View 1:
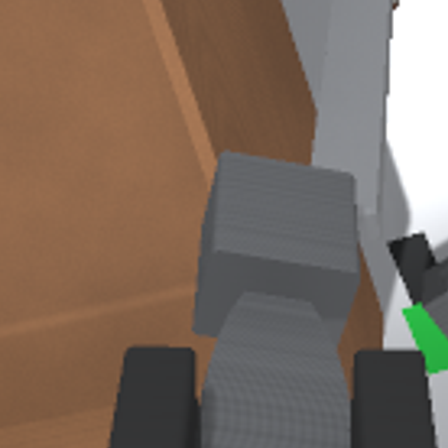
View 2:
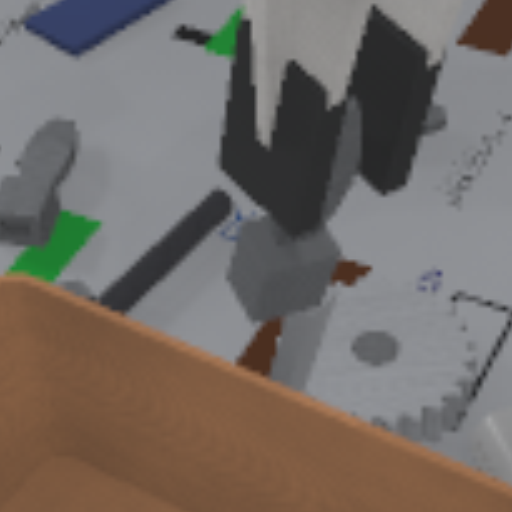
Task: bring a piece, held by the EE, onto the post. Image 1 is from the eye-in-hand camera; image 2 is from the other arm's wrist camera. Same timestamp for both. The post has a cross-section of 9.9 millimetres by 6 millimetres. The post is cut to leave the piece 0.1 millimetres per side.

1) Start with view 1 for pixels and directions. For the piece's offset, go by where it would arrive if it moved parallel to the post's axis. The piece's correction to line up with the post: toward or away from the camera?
Away
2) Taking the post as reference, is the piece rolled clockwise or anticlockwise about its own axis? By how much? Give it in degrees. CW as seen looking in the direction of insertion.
20 degrees clockwise
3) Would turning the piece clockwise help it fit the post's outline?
No.
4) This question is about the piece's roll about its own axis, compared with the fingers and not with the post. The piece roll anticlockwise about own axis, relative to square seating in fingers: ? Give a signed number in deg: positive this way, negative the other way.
-12
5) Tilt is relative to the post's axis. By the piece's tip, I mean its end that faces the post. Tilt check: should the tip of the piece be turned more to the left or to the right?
right
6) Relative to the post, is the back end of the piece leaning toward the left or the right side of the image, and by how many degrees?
Toward the right side, 5 degrees
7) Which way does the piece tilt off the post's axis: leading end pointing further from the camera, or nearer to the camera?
further
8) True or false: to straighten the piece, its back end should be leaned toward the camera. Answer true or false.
false
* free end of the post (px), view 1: (342, 228)
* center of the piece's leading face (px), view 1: (277, 201)
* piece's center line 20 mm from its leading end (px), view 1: (275, 311)
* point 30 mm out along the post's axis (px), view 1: (325, 406)
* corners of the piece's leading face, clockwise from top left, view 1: (220, 148), (356, 172), (330, 251), (200, 229)
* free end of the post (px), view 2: (316, 292)
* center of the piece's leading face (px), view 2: (273, 291)
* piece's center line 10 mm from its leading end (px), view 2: (283, 263)
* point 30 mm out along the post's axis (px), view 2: (341, 212)
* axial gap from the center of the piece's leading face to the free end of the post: 1.2 mm
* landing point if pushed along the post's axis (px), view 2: (272, 294)
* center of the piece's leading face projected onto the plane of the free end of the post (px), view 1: (278, 195)
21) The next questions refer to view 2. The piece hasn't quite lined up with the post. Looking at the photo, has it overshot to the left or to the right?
It has overshot to the left.
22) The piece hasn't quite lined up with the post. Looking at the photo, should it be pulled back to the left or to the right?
It should be pulled back to the right.
